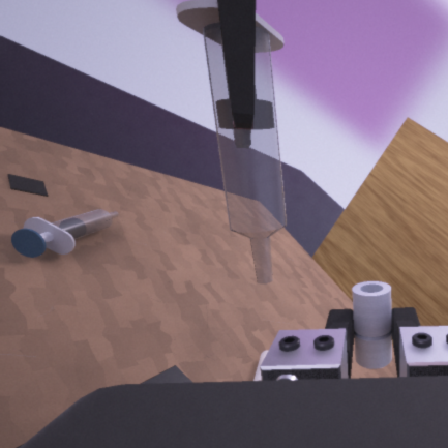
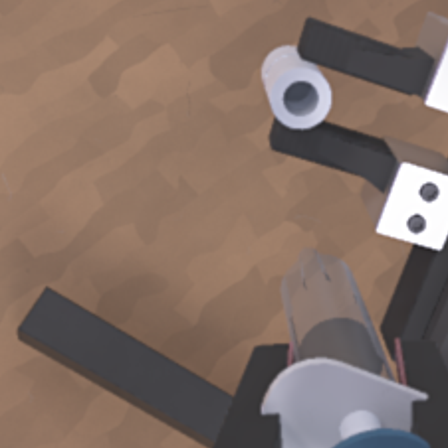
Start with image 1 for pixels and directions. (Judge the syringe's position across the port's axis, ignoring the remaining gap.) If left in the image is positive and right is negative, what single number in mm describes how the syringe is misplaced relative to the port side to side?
+33 mm
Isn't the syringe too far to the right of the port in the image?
No
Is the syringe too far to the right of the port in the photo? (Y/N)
N
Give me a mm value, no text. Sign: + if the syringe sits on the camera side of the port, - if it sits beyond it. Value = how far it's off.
6
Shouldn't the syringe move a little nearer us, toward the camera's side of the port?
No
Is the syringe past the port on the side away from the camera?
No
